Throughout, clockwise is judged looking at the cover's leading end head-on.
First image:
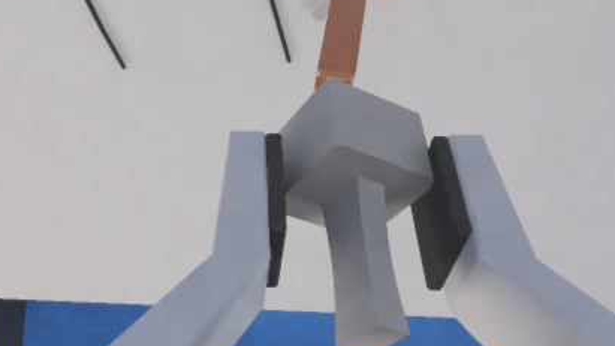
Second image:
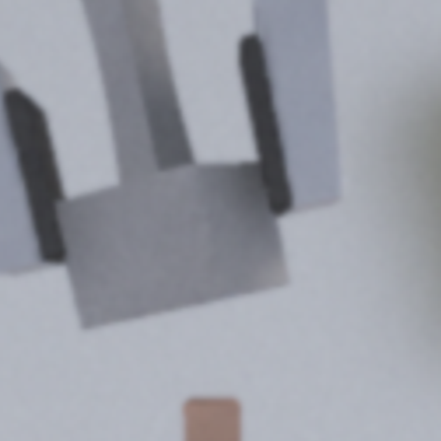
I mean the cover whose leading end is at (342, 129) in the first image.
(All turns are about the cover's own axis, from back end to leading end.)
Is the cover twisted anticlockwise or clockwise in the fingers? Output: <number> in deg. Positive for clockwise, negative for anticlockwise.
-27
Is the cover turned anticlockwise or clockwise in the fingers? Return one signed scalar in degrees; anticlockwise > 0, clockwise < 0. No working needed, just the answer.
27
